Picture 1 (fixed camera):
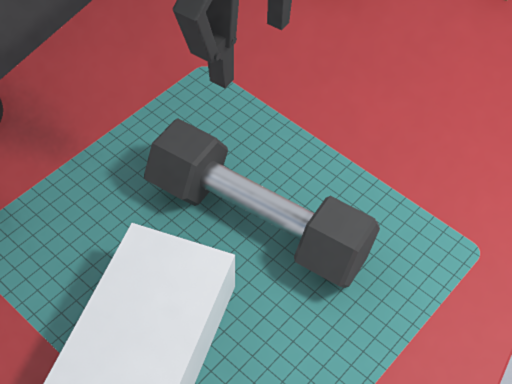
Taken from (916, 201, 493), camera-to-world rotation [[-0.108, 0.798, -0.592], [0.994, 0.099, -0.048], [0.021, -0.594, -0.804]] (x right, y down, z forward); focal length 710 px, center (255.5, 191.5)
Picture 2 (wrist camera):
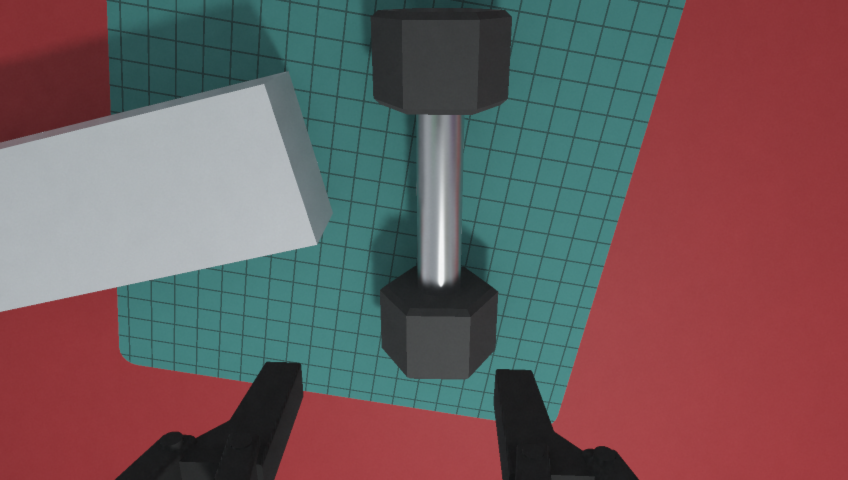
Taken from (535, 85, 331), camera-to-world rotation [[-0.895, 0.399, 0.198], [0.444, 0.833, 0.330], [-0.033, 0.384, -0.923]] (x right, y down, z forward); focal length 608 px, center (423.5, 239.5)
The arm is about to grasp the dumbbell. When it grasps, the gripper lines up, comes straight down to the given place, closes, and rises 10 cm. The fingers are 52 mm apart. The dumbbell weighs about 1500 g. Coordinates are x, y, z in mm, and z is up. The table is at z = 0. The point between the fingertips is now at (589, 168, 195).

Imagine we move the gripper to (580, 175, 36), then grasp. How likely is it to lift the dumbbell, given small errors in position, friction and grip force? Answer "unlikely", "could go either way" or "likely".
unlikely

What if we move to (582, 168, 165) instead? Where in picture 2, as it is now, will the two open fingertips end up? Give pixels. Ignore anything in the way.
(344, 314) and (510, 319)
